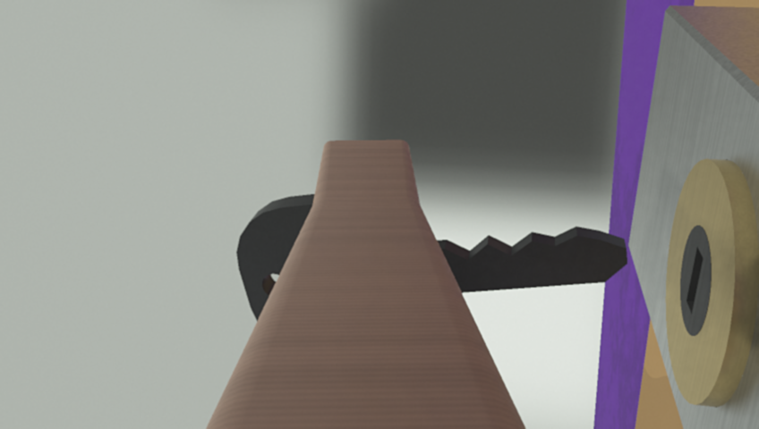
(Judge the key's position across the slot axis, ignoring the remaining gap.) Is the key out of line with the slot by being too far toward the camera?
No

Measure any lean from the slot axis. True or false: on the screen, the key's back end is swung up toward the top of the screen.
False

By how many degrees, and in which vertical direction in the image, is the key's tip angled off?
9° up

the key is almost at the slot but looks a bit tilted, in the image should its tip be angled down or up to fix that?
its tip should be angled down.

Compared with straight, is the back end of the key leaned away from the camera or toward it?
Away from the camera

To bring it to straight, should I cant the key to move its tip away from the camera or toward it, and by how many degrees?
Tip away from the camera, 7°

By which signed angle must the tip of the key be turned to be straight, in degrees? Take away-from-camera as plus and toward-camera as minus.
+7°

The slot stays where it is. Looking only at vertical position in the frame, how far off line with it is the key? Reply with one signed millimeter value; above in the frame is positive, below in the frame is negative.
+3.0 mm
